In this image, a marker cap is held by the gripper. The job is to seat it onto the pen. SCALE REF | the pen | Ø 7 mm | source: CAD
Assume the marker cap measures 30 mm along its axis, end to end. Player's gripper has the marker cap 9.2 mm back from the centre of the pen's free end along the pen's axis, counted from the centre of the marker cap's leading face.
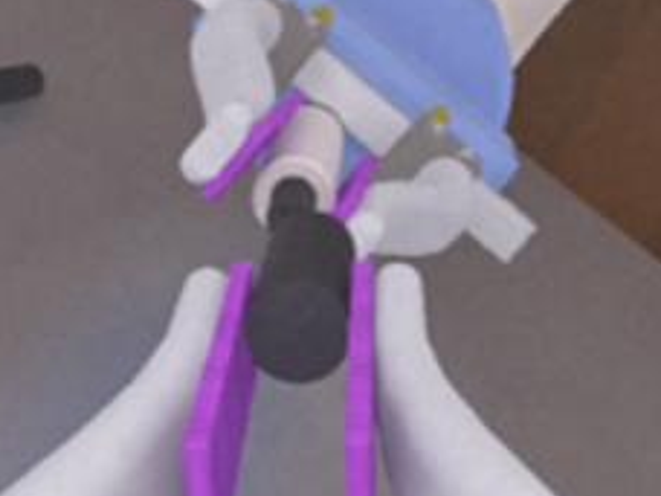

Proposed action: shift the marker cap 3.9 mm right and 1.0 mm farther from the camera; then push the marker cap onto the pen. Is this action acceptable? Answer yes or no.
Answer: No. That move goes the wrong way. Move the marker cap 3.9 mm left and 1.0 mm farther from the camera. Then guide it straight on.
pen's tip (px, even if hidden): [284, 233]
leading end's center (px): [311, 252]
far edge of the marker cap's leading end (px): [302, 294]
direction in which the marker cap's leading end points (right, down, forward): [0.03, -0.26, 0.97]
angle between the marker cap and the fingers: 4 degrees
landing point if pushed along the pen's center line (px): [315, 232]
